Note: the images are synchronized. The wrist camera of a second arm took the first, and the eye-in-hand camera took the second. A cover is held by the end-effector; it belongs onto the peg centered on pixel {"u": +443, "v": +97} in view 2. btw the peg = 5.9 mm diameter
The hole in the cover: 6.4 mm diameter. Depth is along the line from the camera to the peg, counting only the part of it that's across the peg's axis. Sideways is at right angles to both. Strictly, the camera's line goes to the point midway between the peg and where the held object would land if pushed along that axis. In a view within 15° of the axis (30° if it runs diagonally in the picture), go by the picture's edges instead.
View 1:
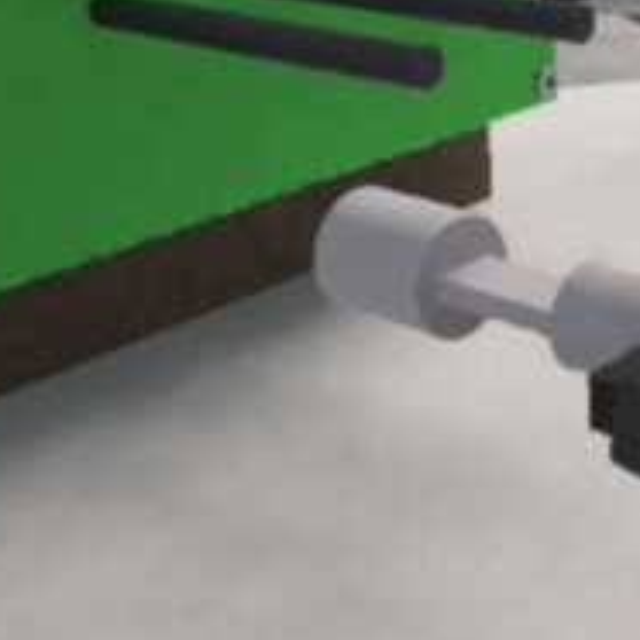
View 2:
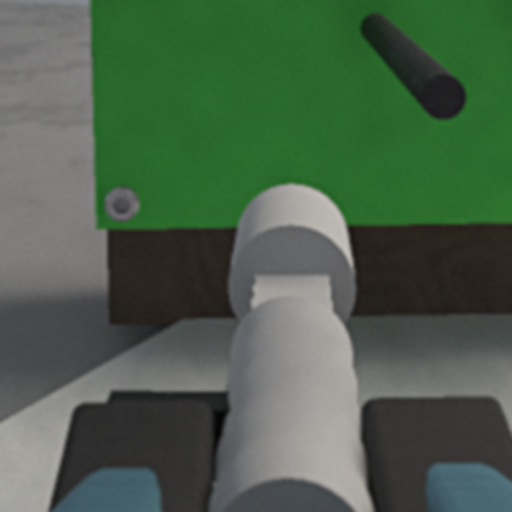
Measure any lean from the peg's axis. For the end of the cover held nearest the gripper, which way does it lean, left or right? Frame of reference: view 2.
left
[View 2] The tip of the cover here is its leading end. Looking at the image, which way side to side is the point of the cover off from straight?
Right
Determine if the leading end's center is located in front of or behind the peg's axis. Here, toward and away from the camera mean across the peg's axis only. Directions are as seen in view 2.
Behind
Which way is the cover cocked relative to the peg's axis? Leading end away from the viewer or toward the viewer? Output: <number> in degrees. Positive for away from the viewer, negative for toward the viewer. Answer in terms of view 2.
+2
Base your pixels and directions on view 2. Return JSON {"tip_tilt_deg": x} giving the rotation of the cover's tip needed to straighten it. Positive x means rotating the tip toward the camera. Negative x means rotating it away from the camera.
{"tip_tilt_deg": 2}
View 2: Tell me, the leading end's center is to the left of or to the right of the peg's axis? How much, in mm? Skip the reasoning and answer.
Left, 24.6 mm
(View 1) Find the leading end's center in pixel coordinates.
(359, 245)
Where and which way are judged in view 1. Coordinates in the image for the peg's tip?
(428, 67)
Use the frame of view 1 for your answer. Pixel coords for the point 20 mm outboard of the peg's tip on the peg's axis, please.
(554, 91)
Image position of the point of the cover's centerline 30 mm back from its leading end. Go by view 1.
(561, 307)
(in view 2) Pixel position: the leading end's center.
(292, 238)
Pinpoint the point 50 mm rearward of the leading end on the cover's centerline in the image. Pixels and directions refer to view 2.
(291, 454)
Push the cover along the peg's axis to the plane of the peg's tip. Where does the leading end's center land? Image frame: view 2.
(289, 218)
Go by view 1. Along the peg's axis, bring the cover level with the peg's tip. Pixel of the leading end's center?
(311, 231)
